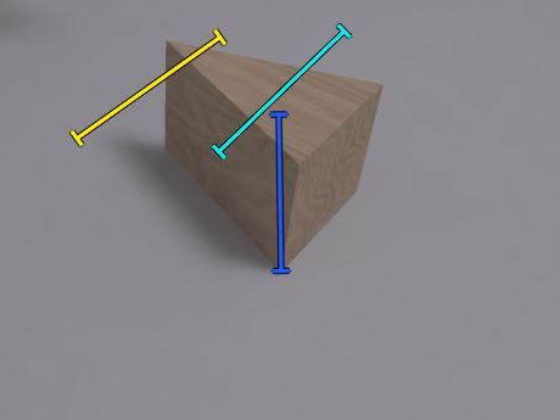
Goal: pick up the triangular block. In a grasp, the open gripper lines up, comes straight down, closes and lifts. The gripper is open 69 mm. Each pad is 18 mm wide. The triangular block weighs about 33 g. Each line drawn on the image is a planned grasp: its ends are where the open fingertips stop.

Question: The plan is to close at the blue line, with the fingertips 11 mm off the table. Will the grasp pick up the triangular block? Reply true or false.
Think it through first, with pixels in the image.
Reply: Open fingertips: [281, 270] and [278, 114]
Way in: clear.
The fingers overlap it by 31 mm from their tips.
Width at the pads: 44 mm
Once gripped, the pads press on it about 5° from head-on.
Weight: about 33 g
Center of mass: [272, 150], 9 mm horizontally from the middle of where it's gripped
The pads can hold that.
Answer: true
